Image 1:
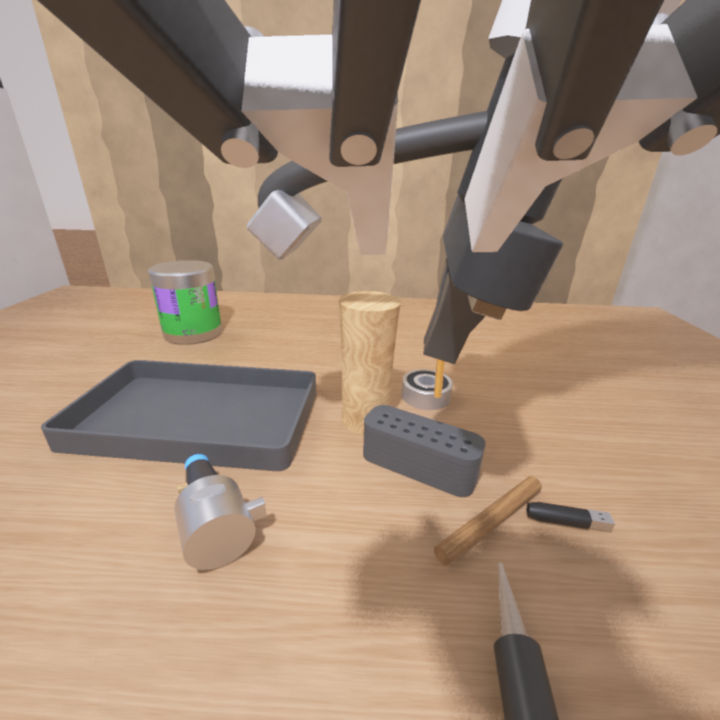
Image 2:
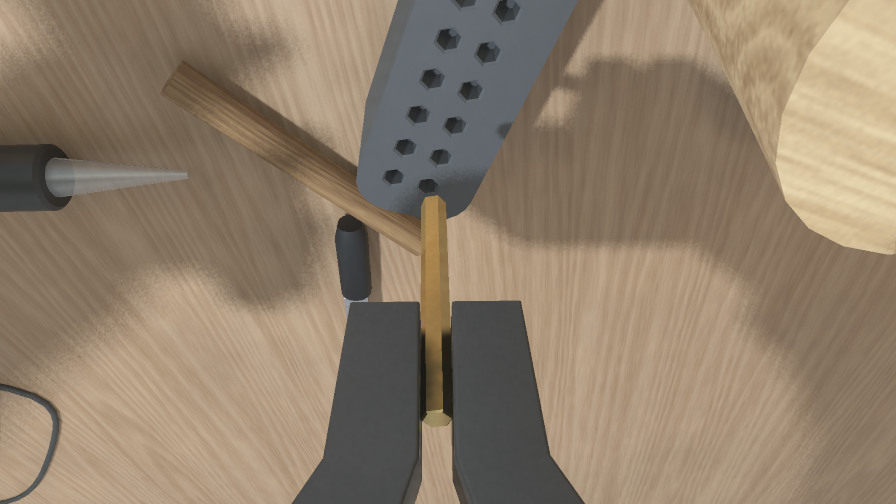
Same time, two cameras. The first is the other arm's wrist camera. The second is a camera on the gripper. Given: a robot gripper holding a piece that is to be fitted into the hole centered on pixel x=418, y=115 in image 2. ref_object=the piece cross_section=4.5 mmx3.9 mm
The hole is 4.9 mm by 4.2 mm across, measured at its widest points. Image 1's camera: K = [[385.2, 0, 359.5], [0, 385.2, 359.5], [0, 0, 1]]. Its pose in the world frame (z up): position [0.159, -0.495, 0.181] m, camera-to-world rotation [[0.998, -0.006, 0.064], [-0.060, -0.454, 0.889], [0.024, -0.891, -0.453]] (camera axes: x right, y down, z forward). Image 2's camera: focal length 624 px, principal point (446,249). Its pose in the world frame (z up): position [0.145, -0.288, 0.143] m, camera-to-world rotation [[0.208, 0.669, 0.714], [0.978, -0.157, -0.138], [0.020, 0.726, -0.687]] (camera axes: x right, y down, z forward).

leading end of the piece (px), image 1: (437,396)
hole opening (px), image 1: (434,439)
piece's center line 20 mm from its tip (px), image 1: (440,366)
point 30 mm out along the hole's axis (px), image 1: (440,398)
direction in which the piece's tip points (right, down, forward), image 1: [0.01, 0.90, 0.44]
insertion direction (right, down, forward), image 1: [-0.02, 0.89, 0.45]
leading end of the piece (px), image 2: (433,203)
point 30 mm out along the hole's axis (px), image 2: (417,210)
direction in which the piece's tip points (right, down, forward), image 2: [-0.03, -0.70, 0.71]
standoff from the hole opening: 29.6 mm
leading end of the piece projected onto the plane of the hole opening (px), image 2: (432,110)
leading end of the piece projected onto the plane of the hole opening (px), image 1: (432,436)
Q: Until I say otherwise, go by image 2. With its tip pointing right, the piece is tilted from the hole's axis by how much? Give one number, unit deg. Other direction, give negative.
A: -0.3
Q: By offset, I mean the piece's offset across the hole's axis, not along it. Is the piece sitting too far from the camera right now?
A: No
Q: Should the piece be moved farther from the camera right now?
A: Yes
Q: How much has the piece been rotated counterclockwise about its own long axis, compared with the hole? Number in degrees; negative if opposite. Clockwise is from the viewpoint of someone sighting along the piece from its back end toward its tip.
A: -0.7
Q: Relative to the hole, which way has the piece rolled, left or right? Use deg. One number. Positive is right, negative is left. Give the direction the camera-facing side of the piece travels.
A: 0.7
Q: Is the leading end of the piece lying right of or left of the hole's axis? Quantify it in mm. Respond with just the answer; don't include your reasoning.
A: right, 2.9 mm
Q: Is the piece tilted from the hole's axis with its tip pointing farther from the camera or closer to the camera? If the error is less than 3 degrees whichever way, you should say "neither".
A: neither
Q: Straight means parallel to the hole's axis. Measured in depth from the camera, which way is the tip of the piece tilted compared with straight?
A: Away from the camera
